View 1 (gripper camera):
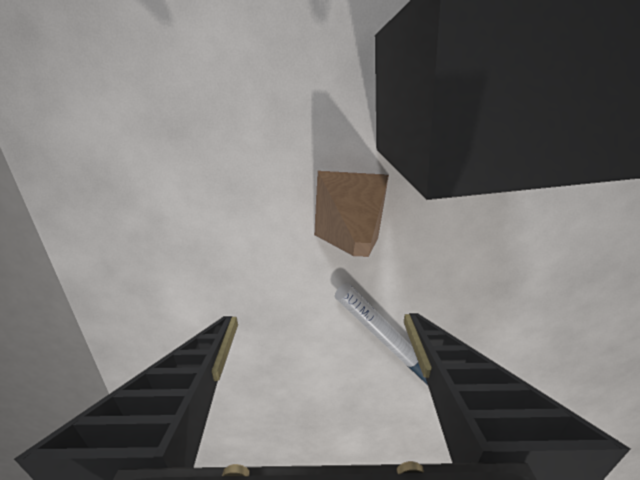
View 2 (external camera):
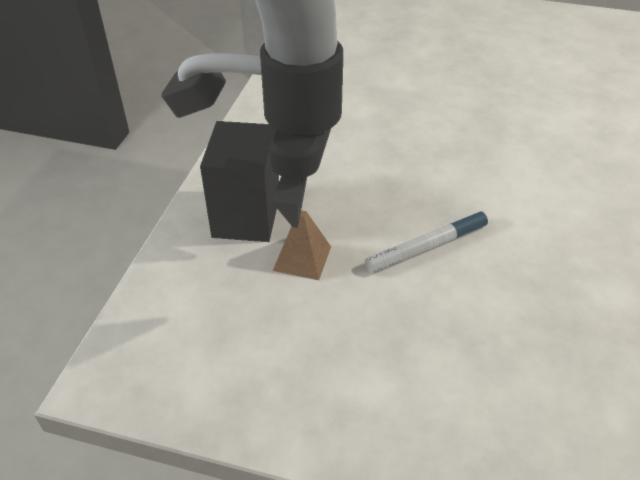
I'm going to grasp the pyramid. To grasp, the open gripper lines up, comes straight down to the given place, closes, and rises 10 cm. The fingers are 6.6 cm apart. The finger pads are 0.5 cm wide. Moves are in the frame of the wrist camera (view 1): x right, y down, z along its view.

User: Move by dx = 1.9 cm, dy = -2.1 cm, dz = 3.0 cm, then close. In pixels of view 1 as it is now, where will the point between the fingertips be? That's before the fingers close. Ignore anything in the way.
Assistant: (357, 261)

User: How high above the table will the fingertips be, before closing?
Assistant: 6.6 cm

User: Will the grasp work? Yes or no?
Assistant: No

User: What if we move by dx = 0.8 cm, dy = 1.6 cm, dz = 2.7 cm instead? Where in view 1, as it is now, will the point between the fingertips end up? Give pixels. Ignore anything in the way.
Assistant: (336, 335)

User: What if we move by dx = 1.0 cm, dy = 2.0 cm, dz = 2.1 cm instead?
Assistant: (341, 348)

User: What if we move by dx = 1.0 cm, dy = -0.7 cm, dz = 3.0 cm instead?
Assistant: (341, 287)

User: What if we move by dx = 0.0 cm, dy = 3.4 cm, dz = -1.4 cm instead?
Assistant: (320, 427)

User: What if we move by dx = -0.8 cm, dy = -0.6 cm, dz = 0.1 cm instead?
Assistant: (300, 304)

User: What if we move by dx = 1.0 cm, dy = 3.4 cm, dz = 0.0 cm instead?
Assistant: (345, 404)

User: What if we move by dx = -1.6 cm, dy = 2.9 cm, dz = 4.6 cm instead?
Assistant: (291, 348)

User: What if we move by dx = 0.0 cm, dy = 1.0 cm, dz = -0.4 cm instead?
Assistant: (320, 347)
